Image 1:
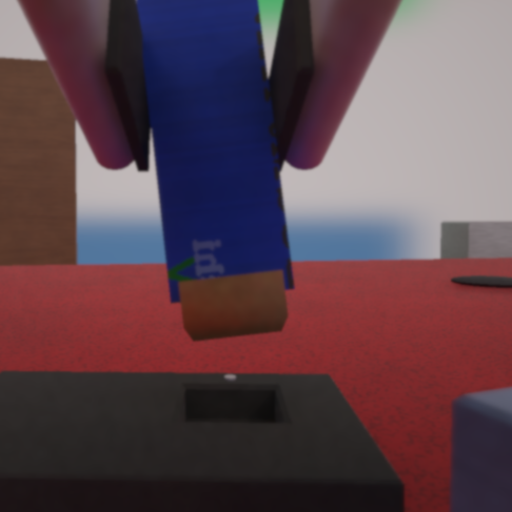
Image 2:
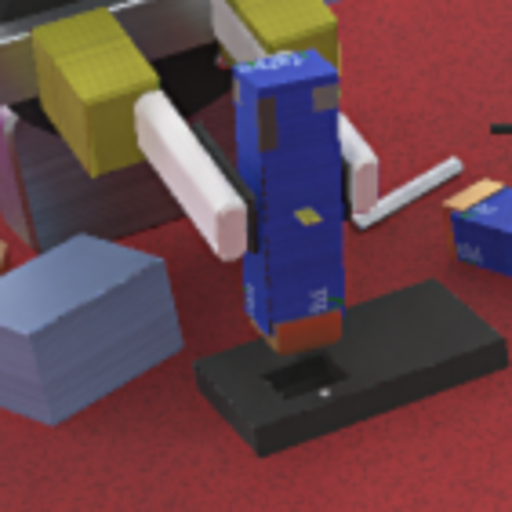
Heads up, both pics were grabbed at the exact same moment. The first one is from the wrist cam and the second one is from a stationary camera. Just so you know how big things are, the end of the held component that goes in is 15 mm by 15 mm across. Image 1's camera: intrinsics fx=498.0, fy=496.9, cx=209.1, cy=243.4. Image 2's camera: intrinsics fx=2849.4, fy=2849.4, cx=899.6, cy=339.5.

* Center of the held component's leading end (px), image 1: [236, 331]
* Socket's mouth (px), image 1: [230, 401]
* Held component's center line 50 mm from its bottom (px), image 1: [199, 23]
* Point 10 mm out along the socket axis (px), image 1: [230, 337]
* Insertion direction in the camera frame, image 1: [0.00, 1.00, 0.04]
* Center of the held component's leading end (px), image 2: [296, 337]
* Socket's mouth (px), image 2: [305, 374]
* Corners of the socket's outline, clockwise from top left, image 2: [261, 372], [323, 350], [350, 375], [286, 398]
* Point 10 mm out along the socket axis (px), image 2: [297, 335]
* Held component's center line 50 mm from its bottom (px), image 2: [288, 134]
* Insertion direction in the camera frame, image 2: [0.08, 0.87, 0.49]
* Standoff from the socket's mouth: 10.6 mm
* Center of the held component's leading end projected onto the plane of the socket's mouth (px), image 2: [304, 378]
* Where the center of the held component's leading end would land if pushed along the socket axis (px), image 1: [235, 397]
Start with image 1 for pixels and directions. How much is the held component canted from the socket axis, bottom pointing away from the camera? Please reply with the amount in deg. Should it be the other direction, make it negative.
-5
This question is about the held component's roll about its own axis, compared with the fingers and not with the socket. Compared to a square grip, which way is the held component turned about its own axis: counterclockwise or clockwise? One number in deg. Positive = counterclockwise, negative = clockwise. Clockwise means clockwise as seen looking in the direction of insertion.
-1
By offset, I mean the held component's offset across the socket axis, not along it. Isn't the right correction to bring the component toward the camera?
Yes
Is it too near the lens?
No
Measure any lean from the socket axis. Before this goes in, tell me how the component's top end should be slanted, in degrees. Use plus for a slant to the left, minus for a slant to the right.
-7°
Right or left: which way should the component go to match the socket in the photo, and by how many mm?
Left, 0.8 mm
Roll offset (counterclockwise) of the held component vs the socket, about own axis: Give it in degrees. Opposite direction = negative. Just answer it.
+1
